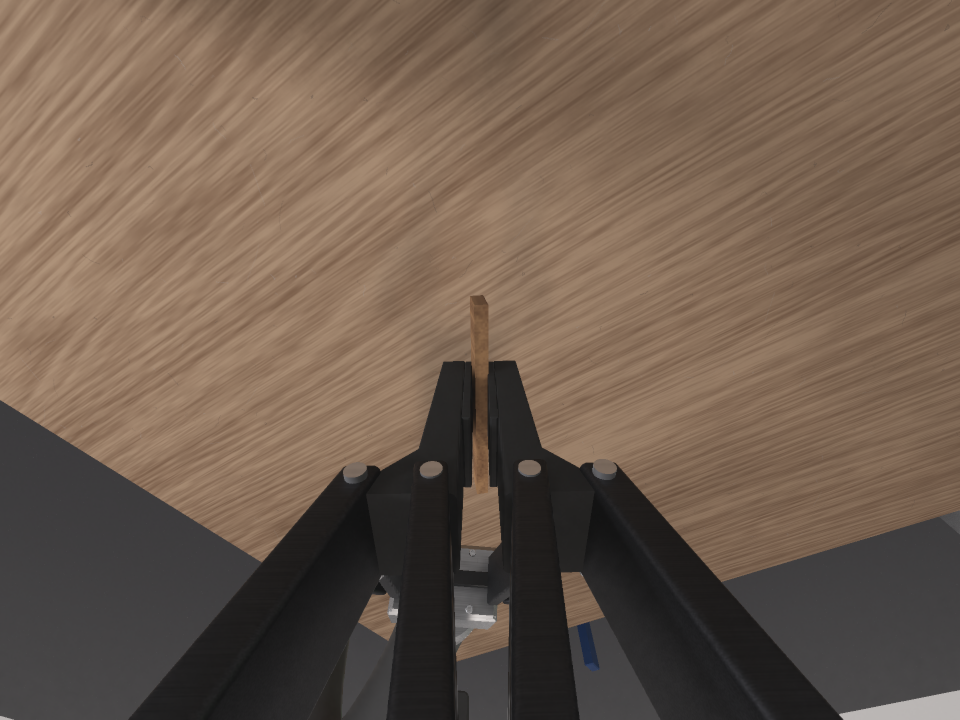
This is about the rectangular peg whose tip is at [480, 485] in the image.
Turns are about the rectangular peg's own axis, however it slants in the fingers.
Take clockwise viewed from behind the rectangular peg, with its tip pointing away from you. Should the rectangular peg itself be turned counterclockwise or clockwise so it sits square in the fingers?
clockwise
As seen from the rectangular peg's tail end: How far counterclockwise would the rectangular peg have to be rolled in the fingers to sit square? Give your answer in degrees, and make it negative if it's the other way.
-9
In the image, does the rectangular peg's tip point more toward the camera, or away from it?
away
